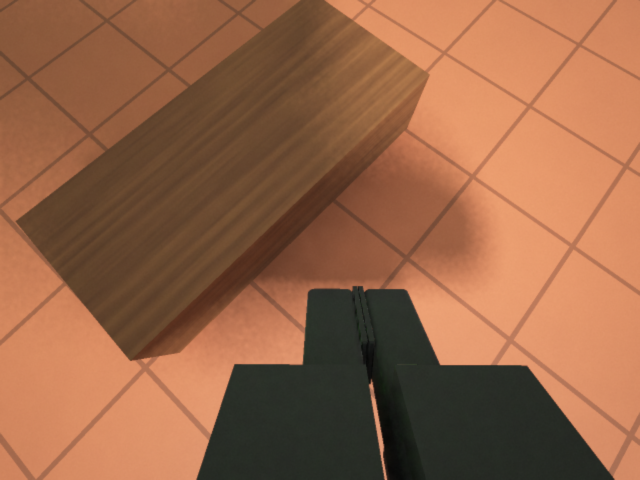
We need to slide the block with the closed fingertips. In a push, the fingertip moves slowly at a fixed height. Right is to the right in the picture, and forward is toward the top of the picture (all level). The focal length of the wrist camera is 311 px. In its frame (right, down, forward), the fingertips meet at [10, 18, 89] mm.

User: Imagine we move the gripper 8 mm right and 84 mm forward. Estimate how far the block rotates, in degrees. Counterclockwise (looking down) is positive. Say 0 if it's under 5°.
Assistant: 24
